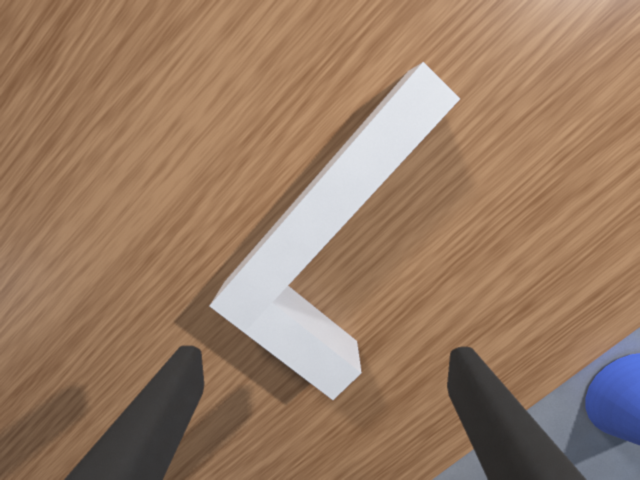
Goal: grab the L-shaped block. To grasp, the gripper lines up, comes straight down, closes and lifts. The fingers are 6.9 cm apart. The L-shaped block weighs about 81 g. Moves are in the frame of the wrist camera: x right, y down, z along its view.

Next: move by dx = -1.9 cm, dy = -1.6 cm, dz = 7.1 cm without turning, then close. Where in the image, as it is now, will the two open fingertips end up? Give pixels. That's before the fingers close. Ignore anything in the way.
[205, 284] and [358, 284]

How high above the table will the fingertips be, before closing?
1.2 cm

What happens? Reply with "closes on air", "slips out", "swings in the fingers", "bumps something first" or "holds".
holds
